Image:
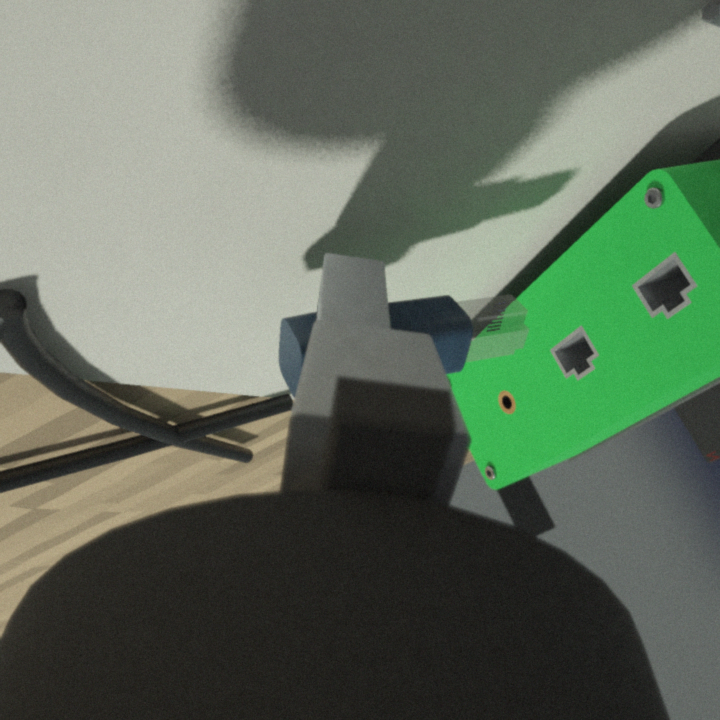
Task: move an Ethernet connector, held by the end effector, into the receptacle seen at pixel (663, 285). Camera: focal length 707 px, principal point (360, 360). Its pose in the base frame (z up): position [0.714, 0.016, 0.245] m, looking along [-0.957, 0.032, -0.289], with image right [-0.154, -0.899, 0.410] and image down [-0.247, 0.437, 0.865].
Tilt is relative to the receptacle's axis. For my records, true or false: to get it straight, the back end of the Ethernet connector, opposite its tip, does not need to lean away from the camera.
True
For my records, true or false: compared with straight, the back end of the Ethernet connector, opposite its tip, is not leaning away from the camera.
False
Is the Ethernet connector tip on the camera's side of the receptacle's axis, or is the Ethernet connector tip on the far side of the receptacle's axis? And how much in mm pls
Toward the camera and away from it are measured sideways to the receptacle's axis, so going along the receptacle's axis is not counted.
Far side, 14 mm
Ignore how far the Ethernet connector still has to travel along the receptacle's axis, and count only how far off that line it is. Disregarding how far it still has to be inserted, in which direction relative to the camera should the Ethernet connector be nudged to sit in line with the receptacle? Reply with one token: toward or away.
toward
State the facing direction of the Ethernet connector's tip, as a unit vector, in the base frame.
[-0.47, -0.87, 0.14]
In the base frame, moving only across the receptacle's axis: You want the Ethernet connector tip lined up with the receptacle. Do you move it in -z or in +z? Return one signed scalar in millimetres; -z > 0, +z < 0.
-5
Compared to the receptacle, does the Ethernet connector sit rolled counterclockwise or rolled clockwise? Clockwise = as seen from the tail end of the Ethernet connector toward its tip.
Counterclockwise
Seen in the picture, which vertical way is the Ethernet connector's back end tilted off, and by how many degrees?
Up, 6°
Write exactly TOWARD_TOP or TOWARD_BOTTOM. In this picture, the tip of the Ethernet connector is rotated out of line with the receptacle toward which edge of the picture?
TOWARD_BOTTOM
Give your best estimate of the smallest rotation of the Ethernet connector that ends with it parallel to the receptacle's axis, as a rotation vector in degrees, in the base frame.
[7, -4, -5]
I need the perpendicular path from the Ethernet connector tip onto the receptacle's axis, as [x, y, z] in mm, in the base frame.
[11.1, -7.2, 5.4]
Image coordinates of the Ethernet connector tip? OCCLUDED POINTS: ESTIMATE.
(513, 324)
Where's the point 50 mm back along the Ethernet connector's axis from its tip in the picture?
(298, 357)
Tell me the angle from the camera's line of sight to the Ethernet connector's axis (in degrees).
55°
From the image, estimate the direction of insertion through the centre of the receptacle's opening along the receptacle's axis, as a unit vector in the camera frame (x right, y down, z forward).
[0.84, -0.23, 0.49]
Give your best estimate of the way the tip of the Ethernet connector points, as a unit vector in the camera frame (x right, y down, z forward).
[0.91, -0.15, 0.38]
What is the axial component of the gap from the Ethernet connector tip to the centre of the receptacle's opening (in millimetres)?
33 mm
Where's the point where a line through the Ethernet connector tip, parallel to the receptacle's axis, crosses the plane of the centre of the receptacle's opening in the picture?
(612, 296)
